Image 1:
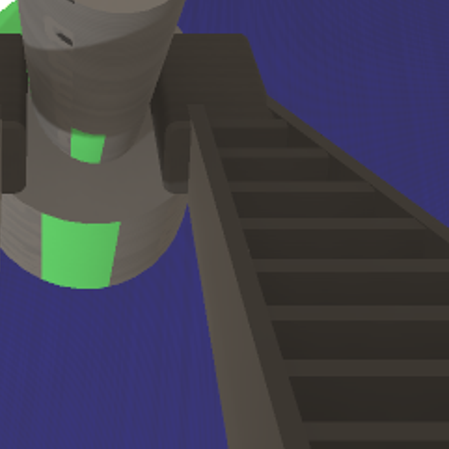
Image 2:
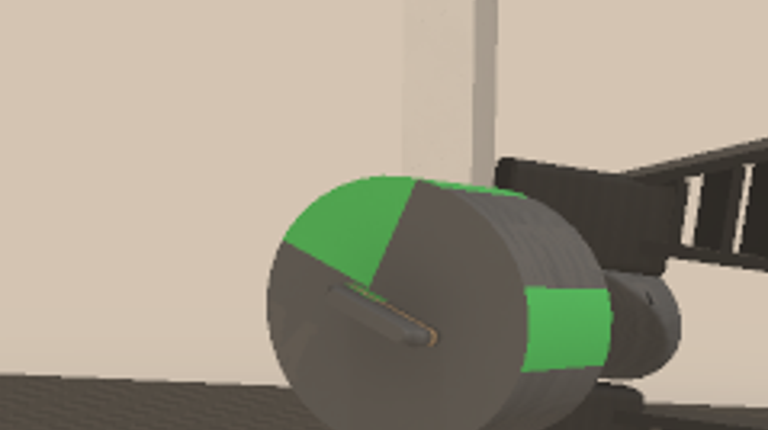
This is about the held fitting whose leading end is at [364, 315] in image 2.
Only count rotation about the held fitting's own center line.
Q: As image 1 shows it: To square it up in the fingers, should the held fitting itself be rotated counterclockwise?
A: no
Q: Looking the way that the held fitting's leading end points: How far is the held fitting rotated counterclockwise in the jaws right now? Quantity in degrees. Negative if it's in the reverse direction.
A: 18
